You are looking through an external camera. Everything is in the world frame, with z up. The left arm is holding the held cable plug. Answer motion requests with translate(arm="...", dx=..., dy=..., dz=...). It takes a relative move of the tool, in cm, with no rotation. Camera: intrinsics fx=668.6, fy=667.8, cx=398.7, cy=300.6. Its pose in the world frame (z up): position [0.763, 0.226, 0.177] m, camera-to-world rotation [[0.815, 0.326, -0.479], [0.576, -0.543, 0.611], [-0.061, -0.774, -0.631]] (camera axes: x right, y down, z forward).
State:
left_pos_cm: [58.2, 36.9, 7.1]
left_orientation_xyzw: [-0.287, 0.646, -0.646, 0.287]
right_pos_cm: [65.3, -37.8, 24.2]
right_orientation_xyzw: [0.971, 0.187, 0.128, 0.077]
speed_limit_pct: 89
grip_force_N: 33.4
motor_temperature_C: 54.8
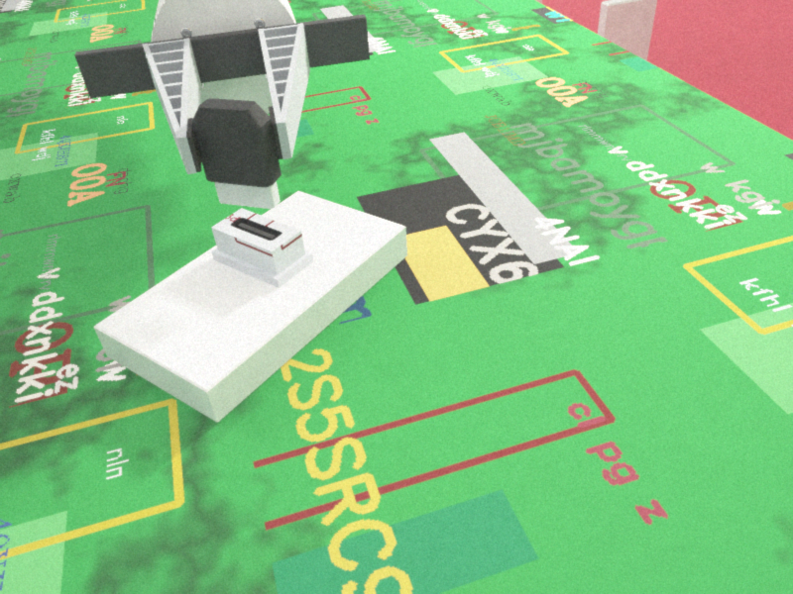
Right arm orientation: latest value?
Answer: [0.971, 0.187, 0.128, 0.077]

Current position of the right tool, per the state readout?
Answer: [65.3, -37.8, 24.2]

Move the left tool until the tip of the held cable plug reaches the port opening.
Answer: translate(arm="left", dx=0.0, dy=0.0, dz=-1.3)
